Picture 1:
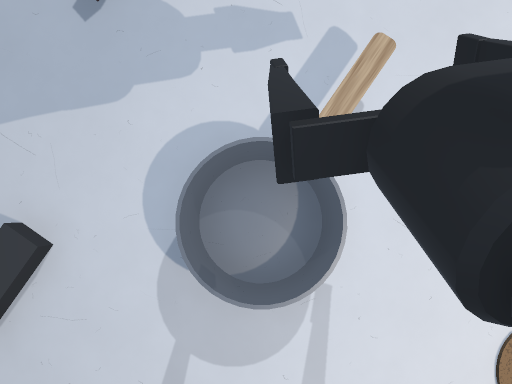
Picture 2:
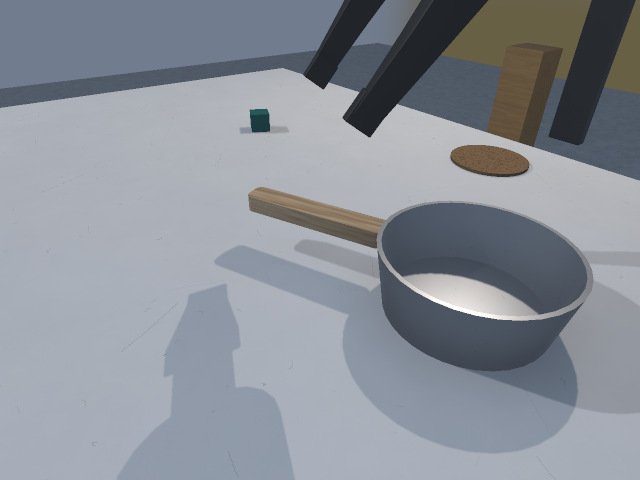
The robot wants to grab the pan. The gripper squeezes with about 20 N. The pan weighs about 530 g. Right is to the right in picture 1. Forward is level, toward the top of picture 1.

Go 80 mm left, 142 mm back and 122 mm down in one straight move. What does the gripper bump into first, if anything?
The pan
